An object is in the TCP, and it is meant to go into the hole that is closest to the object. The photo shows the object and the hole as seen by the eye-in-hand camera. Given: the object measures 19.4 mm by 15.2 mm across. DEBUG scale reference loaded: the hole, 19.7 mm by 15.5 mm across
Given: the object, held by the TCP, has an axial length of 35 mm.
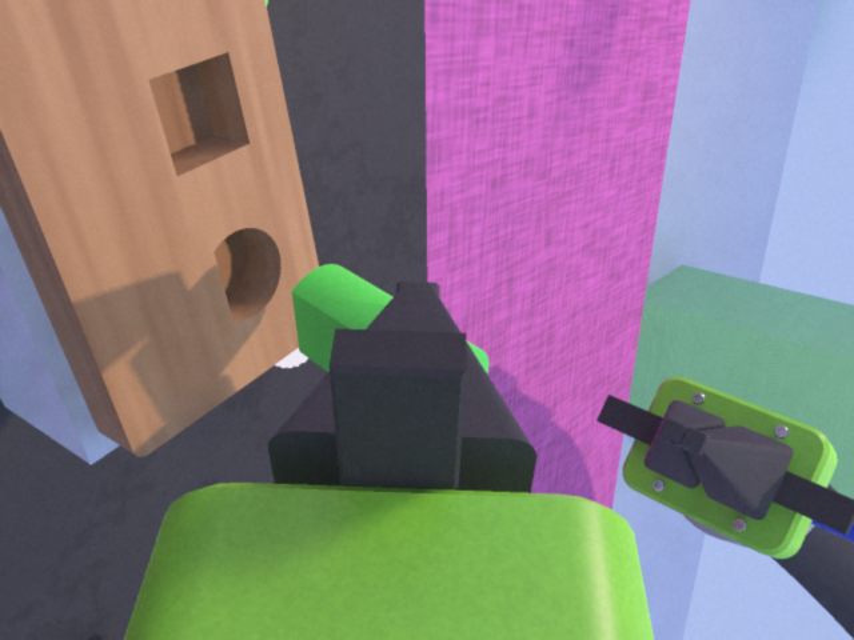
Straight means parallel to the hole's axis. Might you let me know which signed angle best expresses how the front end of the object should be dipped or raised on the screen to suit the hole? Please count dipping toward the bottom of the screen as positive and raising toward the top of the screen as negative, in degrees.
+10°
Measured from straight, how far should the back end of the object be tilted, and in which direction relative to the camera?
5°, toward the camera
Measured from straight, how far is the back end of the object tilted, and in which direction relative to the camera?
5°, away from the camera
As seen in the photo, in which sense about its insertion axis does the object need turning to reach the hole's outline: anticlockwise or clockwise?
clockwise
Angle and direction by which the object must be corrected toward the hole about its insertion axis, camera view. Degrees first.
3° clockwise
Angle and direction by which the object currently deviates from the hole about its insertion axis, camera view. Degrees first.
3° counterclockwise
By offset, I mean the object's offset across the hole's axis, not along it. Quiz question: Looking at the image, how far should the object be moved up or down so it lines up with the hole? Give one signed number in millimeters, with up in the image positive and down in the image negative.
+1.5 mm
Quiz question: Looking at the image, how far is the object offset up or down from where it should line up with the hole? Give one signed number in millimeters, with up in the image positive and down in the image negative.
-1.5 mm
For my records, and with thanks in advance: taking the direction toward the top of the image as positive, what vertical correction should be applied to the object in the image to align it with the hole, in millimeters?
+1.5 mm
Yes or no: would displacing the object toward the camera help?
Yes
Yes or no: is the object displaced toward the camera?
No
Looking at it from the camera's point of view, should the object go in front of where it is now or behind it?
front
